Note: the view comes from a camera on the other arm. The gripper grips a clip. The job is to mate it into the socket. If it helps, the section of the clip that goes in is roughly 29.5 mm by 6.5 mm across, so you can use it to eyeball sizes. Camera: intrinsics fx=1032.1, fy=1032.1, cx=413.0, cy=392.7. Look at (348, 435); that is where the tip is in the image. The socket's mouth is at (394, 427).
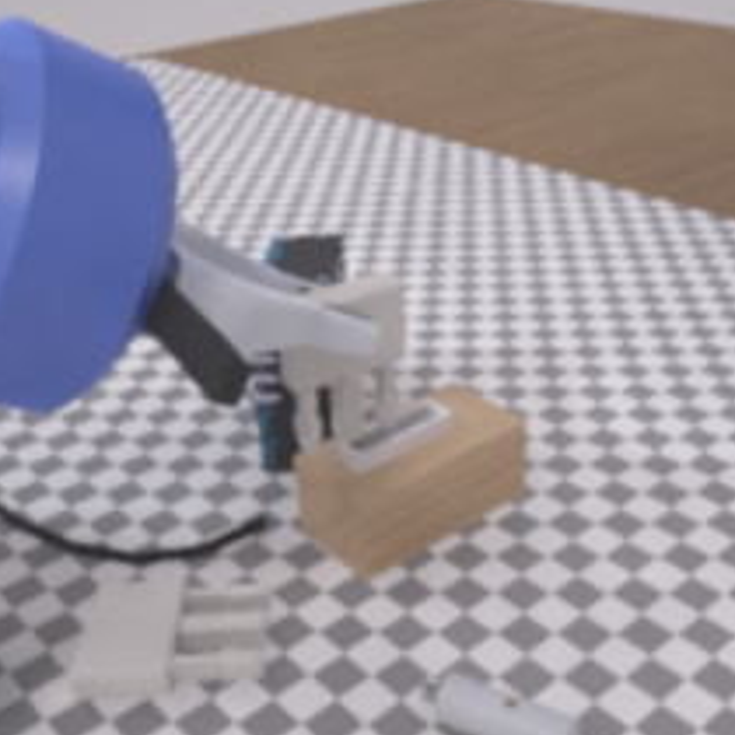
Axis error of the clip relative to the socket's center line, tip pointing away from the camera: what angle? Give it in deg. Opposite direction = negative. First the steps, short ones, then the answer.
If it were straight, the clip would be seen about 58° from end-on
It's seen about 55° from end-on
Its top leans 58 - 55 = 3° toward the camera, so its tip points away from the camera
So: +3

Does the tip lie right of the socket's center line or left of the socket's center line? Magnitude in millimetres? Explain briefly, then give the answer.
Tip at (348, 435), socket at (394, 427)
Gap along the axis ≈ 0.8 mm
Pushed straight in, it lands at (349, 438)
Its miss has a component of 46.4 px left
Scale that way ≈ 3.64 px/mm
Offset = 46.4 / 3.64 = 12.7 mm
So: left, 12.7 mm

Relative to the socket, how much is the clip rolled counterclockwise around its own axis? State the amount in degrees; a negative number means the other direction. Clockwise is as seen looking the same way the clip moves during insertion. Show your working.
Across its tip, its midline runs from (305, 451) to (390, 420)
Matched to the socket, that would run from (309, 454) to (386, 417)
So it's rolled about 8° clockwise
So: -8

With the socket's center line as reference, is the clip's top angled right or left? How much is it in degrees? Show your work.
Tip at (348, 435)
30 mm back along its center line: (343, 339)
If it were straight, that would be at (341, 337)
The difference has a component of 2.6 px right
At about 3.89 px/mm, that's 2.6 / 3.89 = 0.7 mm
Its top leans asin(0.7 / 30) = 1° that way, so its tip points left
So: right, 1°

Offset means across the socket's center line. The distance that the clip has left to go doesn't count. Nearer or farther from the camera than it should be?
nearer

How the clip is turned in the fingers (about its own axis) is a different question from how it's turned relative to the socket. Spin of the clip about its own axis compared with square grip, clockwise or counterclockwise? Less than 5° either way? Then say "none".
none
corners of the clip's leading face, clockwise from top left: (299, 445), (384, 415), (396, 426), (311, 457)
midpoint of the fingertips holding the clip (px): (353, 325)
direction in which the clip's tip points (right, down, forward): [0.01, 0.84, 0.54]
